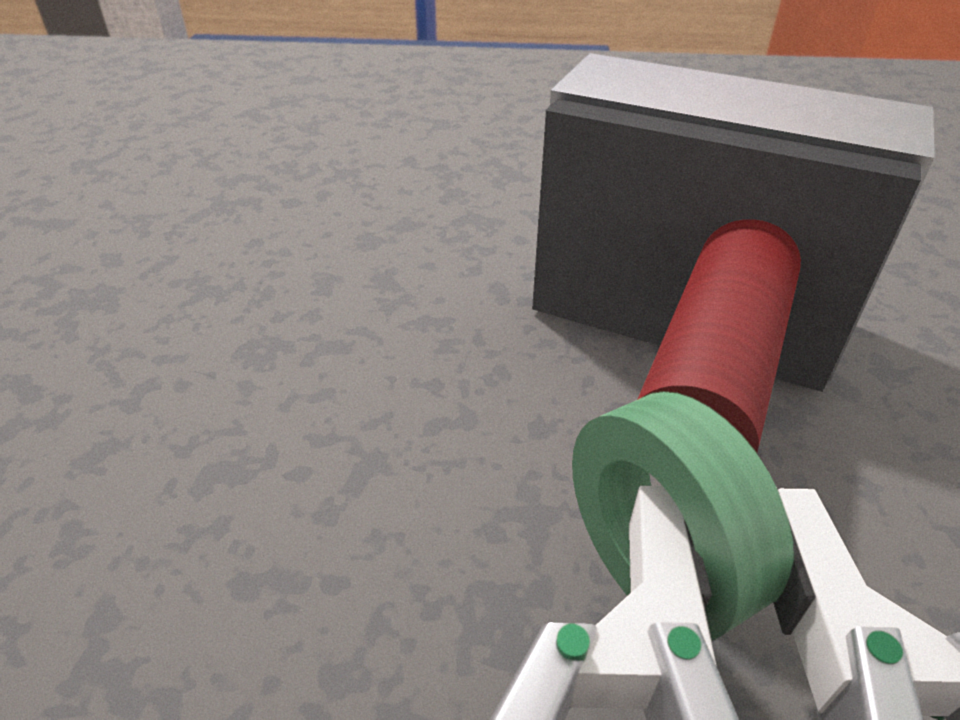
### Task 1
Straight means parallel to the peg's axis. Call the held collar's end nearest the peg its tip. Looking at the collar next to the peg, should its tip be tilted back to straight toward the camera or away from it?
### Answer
Its tip should be tilted back toward the camera.

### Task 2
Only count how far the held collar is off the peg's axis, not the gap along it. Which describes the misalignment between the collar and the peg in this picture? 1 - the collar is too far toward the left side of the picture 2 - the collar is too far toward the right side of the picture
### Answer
2

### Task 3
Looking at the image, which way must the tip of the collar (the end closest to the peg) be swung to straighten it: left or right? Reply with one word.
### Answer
left

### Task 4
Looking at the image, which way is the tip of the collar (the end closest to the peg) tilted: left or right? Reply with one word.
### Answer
right

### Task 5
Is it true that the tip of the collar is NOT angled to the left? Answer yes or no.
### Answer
yes

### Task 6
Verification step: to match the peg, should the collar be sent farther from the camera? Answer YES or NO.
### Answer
NO

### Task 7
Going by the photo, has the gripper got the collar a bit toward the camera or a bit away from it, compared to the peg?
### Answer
A bit away from the camera, 3 mm.

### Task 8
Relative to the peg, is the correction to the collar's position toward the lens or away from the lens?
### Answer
Toward the lens
